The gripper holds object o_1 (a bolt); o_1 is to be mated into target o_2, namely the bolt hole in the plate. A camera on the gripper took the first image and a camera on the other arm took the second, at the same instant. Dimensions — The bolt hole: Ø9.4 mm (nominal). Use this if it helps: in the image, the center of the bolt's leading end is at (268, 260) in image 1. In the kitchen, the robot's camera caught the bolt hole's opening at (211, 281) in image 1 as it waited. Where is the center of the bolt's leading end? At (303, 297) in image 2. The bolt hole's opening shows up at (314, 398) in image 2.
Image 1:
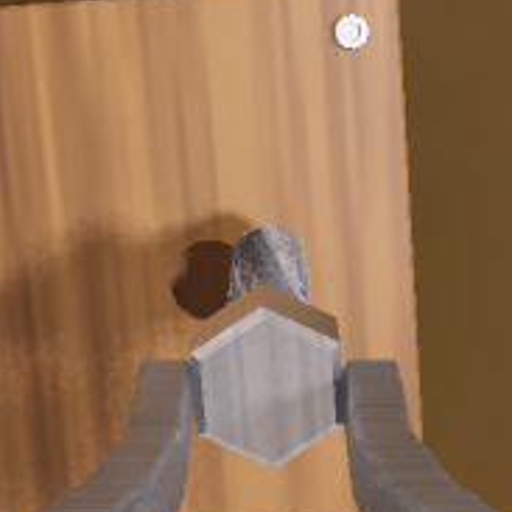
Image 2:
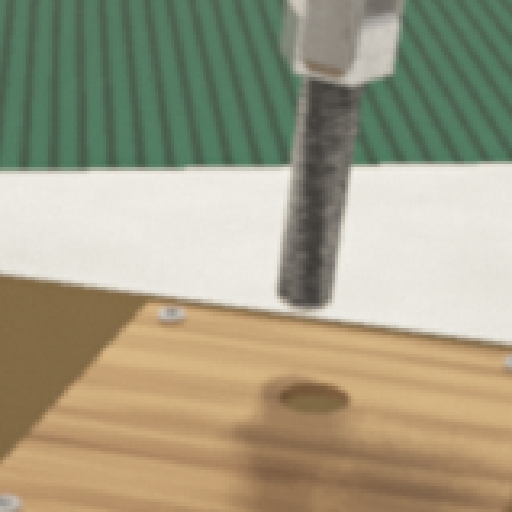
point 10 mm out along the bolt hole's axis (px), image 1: (214, 295)
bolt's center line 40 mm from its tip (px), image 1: (268, 385)
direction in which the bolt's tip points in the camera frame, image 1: [0.00, -0.36, 0.93]
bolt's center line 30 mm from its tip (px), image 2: (331, 89)
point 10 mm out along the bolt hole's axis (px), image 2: (316, 328)
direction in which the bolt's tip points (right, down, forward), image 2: [-0.11, 0.86, 0.51]
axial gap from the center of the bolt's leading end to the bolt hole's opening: 11.4 mm
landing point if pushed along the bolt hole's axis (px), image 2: (301, 375)
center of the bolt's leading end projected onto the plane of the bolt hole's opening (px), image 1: (261, 246)
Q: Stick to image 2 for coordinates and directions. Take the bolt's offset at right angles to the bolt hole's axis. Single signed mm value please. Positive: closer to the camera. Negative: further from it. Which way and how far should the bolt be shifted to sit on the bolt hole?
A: 6.7
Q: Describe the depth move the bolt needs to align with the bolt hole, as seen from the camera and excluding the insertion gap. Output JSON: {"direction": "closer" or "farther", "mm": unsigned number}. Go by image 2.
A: {"direction": "closer", "mm": 6.7}
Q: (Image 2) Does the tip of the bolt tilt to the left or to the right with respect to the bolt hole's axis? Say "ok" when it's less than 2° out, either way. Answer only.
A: left
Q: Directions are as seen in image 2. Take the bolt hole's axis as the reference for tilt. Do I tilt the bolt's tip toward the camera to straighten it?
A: Yes.
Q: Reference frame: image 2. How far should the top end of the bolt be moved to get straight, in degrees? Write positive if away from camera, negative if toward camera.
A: +6°
